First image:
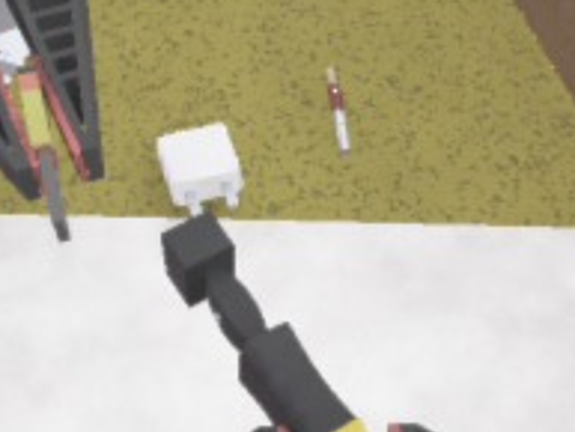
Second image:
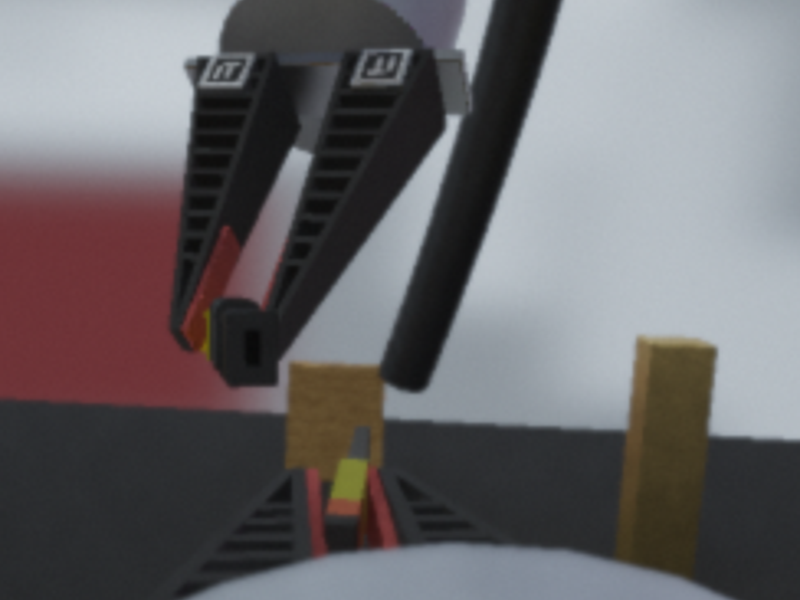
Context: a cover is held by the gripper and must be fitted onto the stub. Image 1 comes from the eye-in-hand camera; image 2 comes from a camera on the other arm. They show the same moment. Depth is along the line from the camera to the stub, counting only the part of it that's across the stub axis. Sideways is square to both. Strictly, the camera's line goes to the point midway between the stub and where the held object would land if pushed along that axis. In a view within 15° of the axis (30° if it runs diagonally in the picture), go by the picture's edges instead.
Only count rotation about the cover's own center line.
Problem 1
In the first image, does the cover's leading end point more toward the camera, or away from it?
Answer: Away
